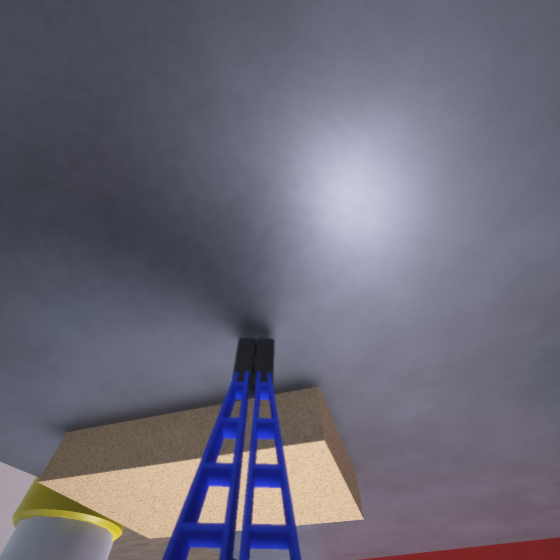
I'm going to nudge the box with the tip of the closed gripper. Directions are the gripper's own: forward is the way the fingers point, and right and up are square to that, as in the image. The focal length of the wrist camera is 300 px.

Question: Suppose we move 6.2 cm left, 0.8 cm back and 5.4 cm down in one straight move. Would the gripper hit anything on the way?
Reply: No.

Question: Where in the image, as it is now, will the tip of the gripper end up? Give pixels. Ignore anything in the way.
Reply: (144, 420)

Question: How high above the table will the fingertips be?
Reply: 1.3 cm
